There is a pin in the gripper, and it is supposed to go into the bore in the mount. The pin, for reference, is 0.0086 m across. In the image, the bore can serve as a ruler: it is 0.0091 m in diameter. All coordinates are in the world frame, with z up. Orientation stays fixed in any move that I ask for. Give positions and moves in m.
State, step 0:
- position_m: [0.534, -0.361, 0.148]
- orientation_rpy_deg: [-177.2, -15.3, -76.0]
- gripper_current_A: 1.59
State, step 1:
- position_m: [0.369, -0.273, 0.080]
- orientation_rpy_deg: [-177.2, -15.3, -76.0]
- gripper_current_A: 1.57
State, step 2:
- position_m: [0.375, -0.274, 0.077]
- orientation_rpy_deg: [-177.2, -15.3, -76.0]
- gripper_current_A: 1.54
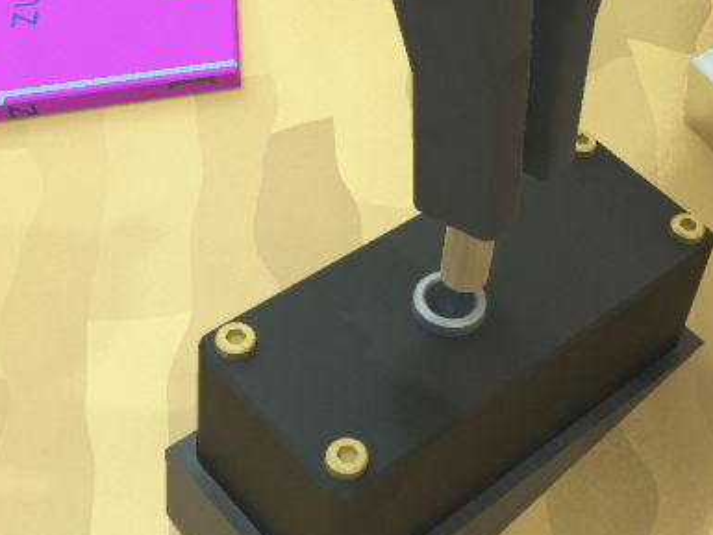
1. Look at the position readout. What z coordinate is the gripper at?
0.077 m
